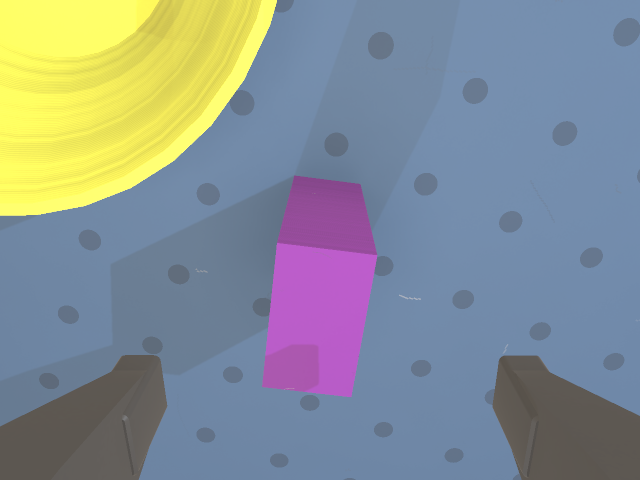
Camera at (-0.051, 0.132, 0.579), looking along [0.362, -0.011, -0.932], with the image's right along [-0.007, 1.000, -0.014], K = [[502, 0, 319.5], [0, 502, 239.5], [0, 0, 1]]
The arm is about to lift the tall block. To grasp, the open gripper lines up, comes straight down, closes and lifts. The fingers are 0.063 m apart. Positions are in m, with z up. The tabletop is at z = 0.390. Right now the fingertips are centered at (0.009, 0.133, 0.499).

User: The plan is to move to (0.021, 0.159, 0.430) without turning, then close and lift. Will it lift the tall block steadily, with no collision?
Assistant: No

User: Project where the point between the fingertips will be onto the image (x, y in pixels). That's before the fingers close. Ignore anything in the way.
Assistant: (408, 279)

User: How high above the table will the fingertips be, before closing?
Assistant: 0.040 m

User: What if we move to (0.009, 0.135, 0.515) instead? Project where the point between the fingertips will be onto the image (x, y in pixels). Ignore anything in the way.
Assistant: (342, 440)
